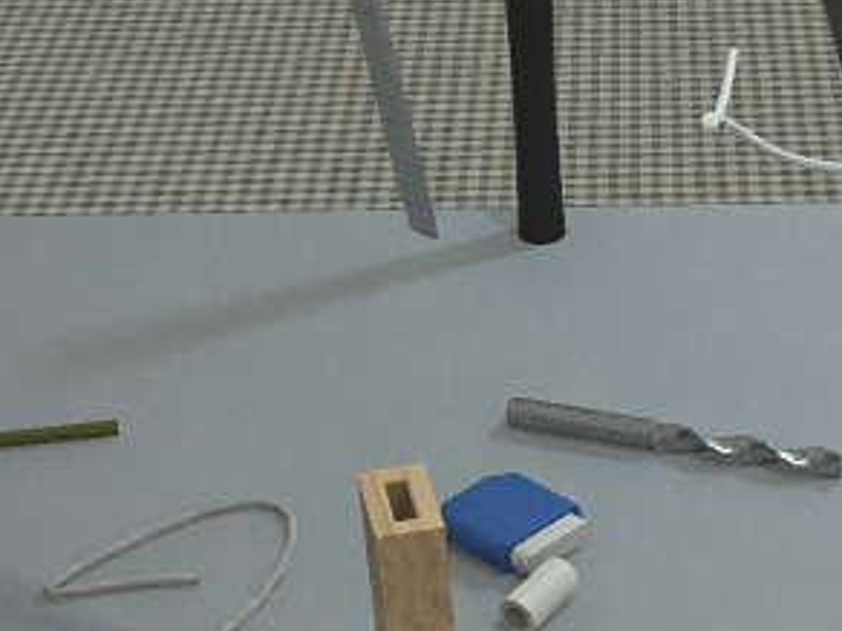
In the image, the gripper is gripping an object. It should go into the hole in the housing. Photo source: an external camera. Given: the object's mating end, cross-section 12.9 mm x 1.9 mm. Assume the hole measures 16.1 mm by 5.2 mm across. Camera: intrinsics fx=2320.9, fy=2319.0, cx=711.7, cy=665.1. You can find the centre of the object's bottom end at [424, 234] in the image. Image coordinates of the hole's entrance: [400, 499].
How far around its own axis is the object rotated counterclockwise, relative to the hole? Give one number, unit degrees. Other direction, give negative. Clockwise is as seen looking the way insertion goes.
16
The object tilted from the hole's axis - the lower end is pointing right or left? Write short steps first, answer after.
Lower end at [424, 234]
30 mm back along its center line: [390, 97]
If it were straight, that would be at [412, 104]
The difference has a component of 21.1 px left
At about 4.85 px/mm, that's 21.1 / 4.85 = 4.4 mm
Its upper end leans asin(4.4 / 30) = 8° that way, so its lower end points right
Answer: Right
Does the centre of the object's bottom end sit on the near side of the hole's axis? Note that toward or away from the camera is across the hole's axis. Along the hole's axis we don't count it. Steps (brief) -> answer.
Lower end at [424, 234], hole at [400, 499]
Gap along the axis ≈ 66.6 mm
Pushed straight in, it lands at [448, 488]
Its miss has a component of 6.1 px to the far side
Scale that way ≈ 2.46 px/mm
Offset = 6.1 / 2.46 = 2.5 mm
Answer: No
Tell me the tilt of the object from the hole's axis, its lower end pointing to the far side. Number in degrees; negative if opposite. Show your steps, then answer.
If it were straight, the object would be seen about 61° from end-on
It's seen about 74° from end-on
Its upper end leans 74 - 61 = 13° to the far side, so its lower end points to the near side
Answer: -13
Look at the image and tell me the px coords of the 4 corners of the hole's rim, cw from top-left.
[383, 481], [405, 478], [417, 517], [395, 520]
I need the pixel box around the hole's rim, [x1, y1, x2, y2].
[383, 478, 417, 520]
